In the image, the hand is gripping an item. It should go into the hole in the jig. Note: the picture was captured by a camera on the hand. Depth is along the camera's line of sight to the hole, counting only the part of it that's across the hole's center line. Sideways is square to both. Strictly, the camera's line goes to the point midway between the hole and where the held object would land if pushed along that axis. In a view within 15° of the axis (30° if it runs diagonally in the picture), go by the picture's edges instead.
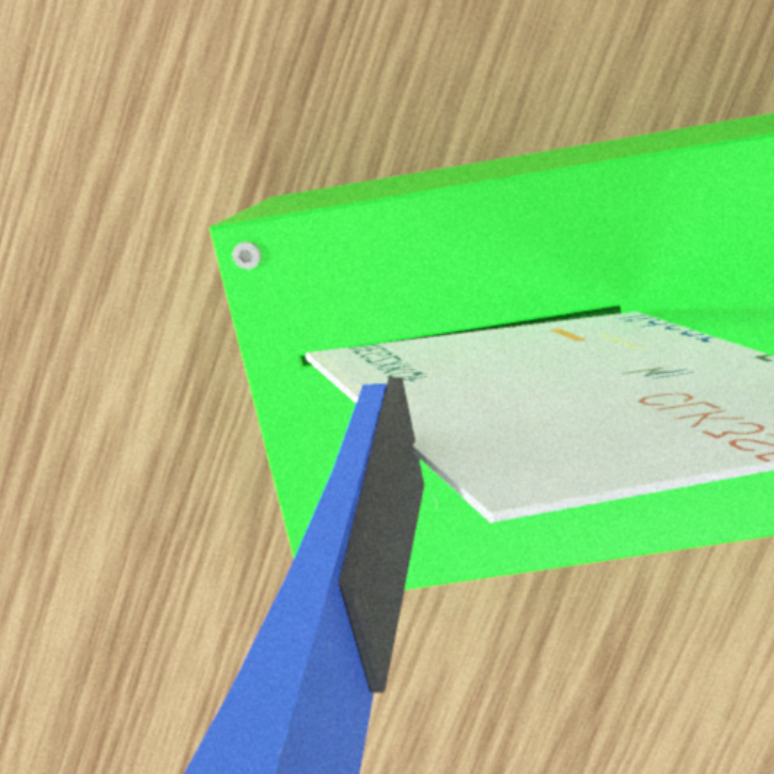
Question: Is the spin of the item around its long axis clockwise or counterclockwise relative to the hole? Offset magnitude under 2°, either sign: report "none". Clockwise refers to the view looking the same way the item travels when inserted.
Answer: clockwise

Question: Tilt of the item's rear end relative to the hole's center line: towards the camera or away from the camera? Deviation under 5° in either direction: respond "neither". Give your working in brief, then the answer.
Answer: Tip at (479, 333)
50 mm back along its center line: (607, 396)
If it were straight, that would be at (427, 434)
The difference has a component of 106.7 px towards the camera
At about 7.92 px/mm, that's 106.7 / 7.92 = 13.5 mm
Its rear end leans asin(13.5 / 50) = 16° that way, so its tip points away from the camera
=> towards

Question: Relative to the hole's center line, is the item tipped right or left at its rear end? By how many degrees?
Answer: right, 20°

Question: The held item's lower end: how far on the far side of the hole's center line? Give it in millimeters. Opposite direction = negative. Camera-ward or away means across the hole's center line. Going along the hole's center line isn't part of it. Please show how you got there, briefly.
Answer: Tip at (479, 333), hole at (459, 336)
Gap along the axis ≈ 14.1 mm
Pushed straight in, it lands at (490, 313)
Its miss has a component of 34.8 px towards the camera
Scale that way ≈ 5.76 px/mm
Offset = 34.8 / 5.76 = 6.0 mm
=> -6.0

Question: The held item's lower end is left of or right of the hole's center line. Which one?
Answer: right

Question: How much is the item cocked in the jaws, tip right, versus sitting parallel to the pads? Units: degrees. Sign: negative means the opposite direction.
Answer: -27

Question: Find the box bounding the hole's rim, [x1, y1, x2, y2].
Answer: [302, 305, 619, 367]

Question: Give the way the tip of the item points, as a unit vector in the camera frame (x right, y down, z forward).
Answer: [-0.41, -0.18, 0.89]
